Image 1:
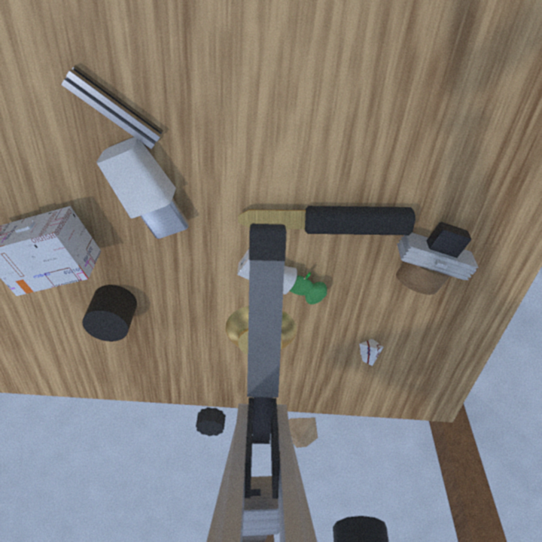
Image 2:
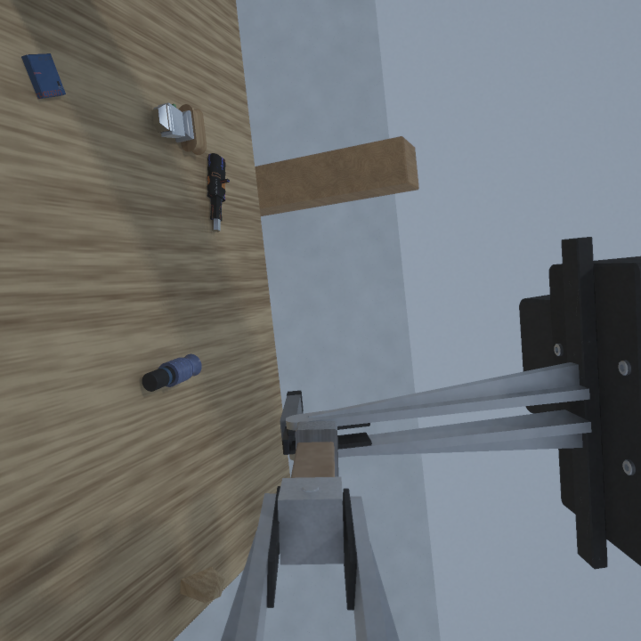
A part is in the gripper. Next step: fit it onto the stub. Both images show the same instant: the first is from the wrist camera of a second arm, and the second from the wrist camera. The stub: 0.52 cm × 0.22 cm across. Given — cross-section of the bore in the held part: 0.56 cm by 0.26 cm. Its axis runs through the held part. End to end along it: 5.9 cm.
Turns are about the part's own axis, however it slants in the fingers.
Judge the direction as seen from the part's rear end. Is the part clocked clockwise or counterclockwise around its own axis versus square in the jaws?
Counterclockwise
